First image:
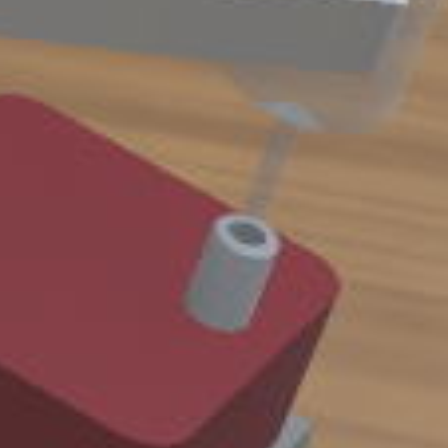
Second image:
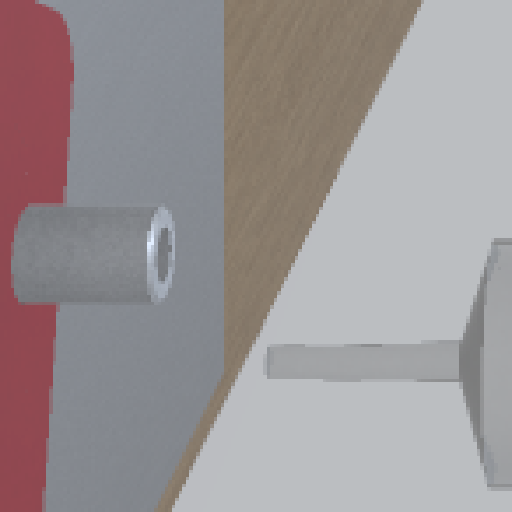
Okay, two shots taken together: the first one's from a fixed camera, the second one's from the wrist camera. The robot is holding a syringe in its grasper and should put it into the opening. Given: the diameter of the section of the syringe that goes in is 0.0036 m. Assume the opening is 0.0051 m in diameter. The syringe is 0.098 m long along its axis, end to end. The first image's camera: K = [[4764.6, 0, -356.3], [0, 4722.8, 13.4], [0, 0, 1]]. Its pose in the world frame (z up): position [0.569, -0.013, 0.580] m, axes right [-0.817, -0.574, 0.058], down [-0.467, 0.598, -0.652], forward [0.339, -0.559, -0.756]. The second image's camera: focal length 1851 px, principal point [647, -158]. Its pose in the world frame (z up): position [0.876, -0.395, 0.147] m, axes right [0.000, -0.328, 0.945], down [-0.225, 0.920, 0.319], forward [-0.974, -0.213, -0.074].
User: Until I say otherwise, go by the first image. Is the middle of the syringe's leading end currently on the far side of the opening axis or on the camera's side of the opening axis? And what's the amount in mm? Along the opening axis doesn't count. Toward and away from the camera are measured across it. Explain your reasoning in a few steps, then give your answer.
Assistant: The first image: tip at [254, 212], opening at [247, 233]
The second image: tip at [268, 362], opening at [163, 254]
Let g be the gap along the axis, d the offset away from the first image's camera, and s the offset to the right in the first image
s ≈ -0.2 mm
In the first image it looks 2.8 mm out along the axis: 0.85 g + 0.53 d = 2.8
In the second image it looks 9.8 mm across the axis (down is positive): -0.97 d - 0.24 s = 9.8
Solving: g = 9.6 mm, d = -10.1 mm
So: Camera's side, 10.1 mm
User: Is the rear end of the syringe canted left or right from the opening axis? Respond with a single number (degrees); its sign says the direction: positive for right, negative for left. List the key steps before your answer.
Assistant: Tip at [254, 212]
20 mm back along its center line: [304, 84]
If it were straight, that would be at [304, 85]
The difference has a component of 0.2 px left
At about 8.19 px/mm, that's 0.2 / 8.19 = 0.0 mm
Its rear end leans asin(0.0 / 20) = 0° that way
So: 0
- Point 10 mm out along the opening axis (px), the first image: [271, 172]
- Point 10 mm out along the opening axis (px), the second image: [271, 254]
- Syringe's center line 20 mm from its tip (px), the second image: [483, 361]
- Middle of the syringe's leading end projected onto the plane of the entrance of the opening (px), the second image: [164, 362]
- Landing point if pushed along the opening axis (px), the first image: [230, 272]
